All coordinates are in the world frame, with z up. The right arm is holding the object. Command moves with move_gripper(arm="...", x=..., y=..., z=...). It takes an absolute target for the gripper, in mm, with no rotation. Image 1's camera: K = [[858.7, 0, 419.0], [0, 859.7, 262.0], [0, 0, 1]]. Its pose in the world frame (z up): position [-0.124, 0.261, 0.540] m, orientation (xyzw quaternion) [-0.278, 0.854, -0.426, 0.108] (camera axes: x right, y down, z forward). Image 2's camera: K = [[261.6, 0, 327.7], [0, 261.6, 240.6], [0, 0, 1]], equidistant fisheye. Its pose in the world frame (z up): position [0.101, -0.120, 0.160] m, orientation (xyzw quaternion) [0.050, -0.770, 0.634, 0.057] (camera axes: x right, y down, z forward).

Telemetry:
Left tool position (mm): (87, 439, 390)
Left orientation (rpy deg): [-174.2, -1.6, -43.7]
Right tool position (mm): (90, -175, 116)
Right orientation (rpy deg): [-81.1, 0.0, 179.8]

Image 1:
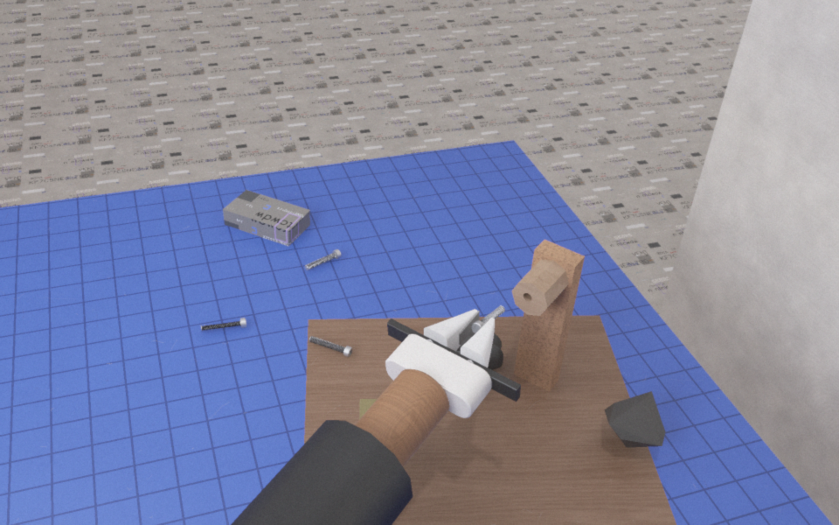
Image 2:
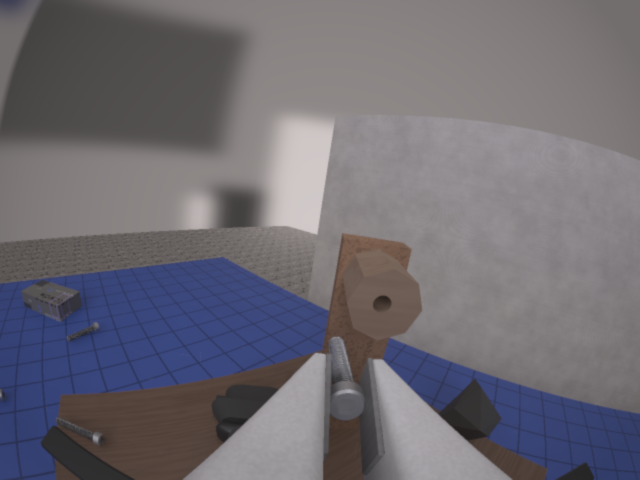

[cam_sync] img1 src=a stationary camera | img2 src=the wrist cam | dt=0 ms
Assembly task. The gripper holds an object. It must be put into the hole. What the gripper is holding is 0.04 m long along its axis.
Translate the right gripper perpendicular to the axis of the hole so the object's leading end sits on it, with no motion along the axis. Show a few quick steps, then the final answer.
Now at (90, -175, 116)
Move by (-16, 0, 15)
x: 90 - 16 = 74
y: -175 + 0 = -175
z: 116 + 15 = 131
So: move_gripper(arm="right", x=74, y=-175, z=131)
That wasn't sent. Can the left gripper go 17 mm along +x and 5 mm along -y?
move_gripper(arm="left", x=104, y=434, z=390)
